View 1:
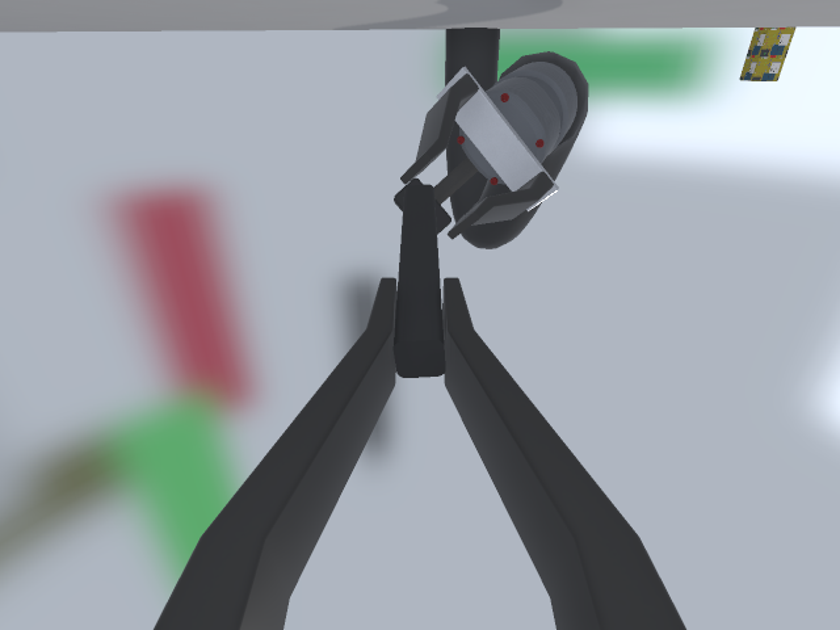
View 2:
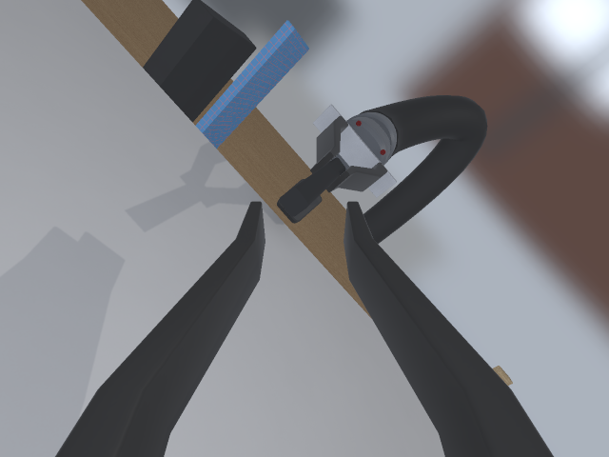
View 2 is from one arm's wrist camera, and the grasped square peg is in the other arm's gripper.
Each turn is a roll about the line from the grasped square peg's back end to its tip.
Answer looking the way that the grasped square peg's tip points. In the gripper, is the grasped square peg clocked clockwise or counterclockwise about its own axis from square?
counterclockwise

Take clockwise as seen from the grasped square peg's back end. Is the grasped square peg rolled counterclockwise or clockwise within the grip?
counterclockwise

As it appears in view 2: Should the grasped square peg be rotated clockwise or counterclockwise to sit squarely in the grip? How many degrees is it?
counterclockwise, 5°
